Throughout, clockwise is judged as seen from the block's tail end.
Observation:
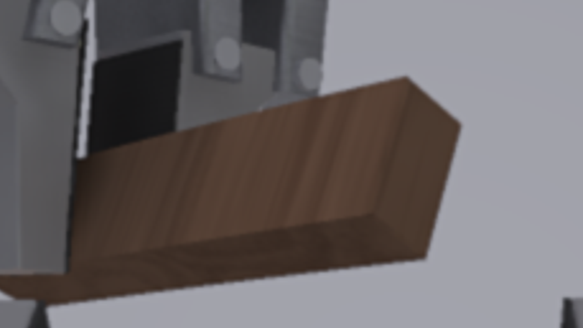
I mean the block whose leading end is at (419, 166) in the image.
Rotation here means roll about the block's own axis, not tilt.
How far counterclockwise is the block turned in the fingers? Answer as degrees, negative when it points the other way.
21.4
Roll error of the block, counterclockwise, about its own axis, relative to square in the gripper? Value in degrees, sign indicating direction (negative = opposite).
21.4
